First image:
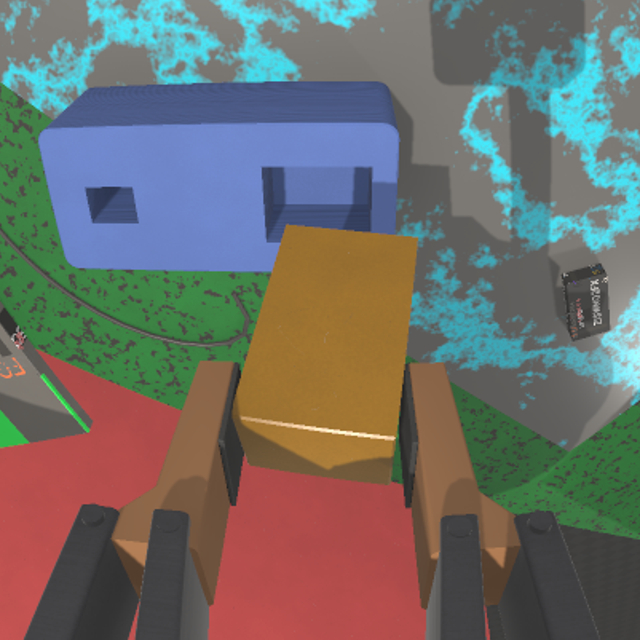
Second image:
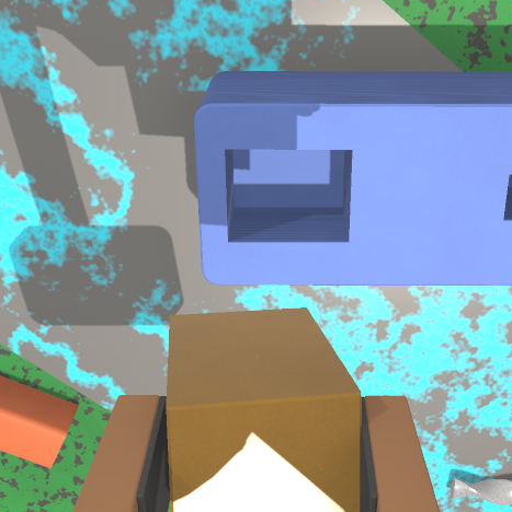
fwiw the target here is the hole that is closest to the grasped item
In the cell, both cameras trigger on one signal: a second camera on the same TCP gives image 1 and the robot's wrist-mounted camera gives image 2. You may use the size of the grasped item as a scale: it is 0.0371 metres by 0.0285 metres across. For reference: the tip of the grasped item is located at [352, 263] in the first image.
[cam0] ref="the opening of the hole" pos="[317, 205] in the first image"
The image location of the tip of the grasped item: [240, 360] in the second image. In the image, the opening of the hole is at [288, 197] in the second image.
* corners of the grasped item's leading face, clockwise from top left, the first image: [288, 224], [416, 236], [410, 298], [295, 285]
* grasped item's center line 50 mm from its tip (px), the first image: [323, 413]
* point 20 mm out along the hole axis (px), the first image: [315, 231]
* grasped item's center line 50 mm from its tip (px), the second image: [260, 443]
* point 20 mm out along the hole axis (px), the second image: [288, 219]
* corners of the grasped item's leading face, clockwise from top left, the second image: [171, 316], [304, 308], [305, 402], [176, 413]
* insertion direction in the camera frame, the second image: [0.00, -0.39, 0.92]
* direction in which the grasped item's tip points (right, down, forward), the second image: [-0.15, -0.15, 0.98]
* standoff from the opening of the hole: 71.1 mm
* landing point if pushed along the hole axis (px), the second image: [252, 248]
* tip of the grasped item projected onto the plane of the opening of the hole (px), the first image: [350, 160]

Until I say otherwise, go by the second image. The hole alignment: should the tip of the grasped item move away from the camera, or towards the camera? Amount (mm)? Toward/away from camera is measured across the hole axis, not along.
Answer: towards, 21.0 mm

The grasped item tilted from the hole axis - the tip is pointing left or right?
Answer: left

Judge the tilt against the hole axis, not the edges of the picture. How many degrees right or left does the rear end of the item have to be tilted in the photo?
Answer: 8° left.

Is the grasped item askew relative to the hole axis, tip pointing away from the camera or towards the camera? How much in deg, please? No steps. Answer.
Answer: away, 15 deg

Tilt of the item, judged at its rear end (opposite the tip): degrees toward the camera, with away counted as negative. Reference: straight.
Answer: 15°

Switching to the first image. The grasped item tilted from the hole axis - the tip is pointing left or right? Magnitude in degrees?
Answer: right, 8 deg

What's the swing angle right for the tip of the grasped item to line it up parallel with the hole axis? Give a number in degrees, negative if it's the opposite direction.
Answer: -8
